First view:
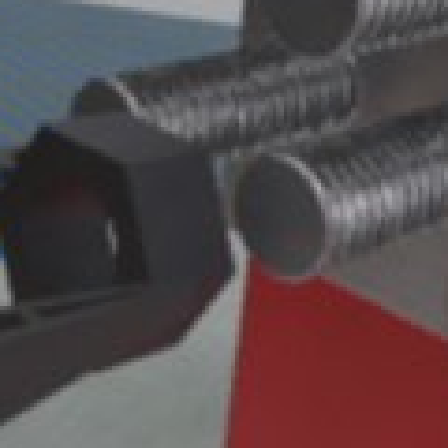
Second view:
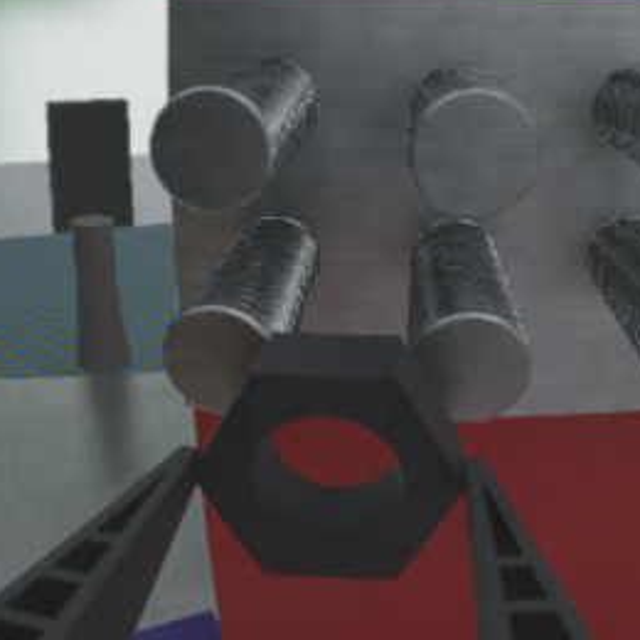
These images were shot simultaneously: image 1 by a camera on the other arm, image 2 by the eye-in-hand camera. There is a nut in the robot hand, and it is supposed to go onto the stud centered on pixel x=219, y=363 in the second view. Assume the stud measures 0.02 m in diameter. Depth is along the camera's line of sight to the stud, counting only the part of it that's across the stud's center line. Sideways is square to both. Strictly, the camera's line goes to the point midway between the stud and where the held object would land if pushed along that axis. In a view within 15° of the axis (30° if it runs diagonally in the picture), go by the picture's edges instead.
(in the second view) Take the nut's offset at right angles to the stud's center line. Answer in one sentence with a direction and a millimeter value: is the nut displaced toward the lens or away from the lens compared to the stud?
It is displaced 1 mm away from the lens.
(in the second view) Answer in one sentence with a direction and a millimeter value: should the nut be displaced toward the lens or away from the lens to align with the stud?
It should be displaced 1 mm toward the lens.
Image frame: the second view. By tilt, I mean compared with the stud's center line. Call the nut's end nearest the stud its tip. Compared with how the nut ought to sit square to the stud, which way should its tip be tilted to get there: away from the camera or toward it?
Toward it
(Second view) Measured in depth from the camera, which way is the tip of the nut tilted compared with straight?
Away from the camera
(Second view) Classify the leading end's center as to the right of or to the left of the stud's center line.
Right
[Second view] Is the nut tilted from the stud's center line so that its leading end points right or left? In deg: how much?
Right, 1 deg
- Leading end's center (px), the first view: (152,226)
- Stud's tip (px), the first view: (103,134)
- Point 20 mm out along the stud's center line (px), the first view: (5,157)
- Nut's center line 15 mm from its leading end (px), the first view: (78,244)
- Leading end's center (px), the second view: (337,430)
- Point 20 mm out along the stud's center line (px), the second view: (186,422)
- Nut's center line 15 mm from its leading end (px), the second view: (327,477)
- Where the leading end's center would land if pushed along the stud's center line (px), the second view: (340,413)
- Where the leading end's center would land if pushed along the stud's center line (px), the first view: (178,218)
